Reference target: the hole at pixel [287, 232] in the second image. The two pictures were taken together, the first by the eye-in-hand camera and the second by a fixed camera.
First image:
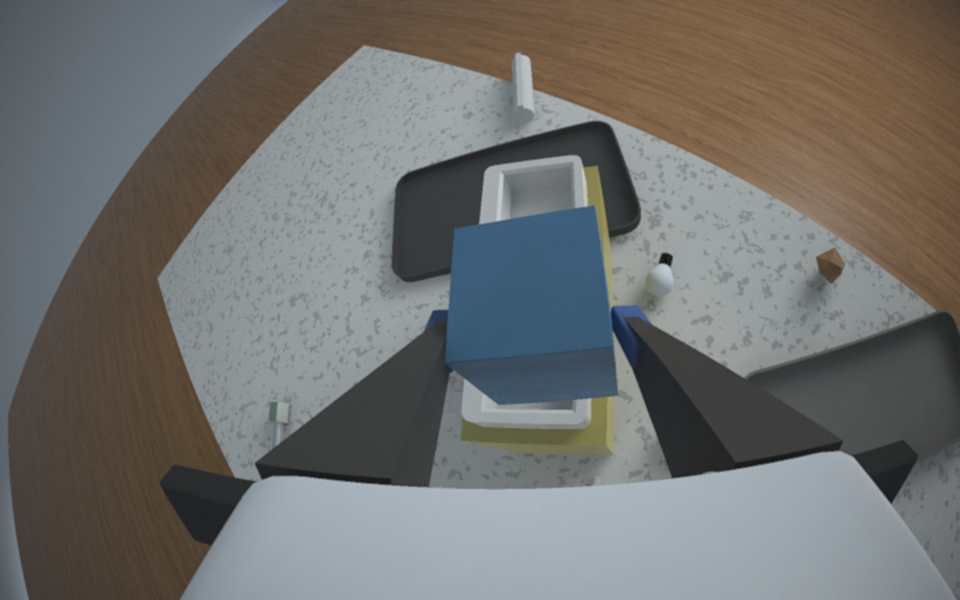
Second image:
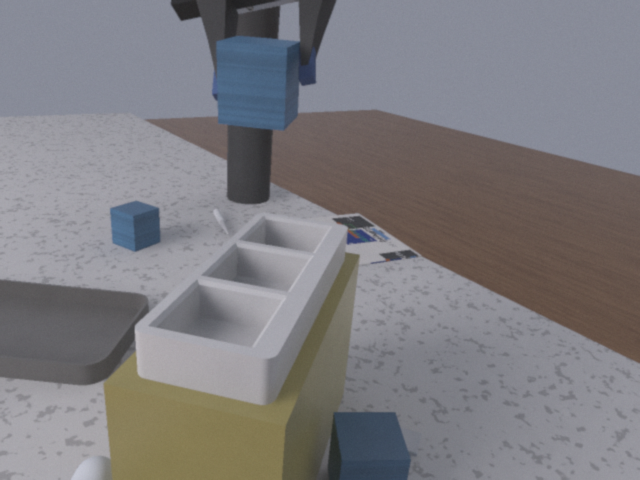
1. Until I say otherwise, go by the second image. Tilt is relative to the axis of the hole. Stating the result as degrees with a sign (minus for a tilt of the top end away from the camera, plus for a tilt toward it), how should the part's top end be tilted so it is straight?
-3°

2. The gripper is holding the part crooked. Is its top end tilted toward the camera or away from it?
toward

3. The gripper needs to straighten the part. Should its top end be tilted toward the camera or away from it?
away

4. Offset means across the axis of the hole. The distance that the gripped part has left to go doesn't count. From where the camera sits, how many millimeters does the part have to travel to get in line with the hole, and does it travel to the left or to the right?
20.9 mm, to the right

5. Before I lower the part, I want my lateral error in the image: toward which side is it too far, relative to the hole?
The left.

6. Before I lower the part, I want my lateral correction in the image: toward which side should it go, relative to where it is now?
The right.

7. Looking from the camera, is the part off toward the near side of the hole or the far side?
Far side

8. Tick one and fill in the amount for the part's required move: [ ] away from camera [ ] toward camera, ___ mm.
Toward camera, 17.1 mm

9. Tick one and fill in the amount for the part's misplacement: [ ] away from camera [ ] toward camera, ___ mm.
Away from camera, 17.1 mm
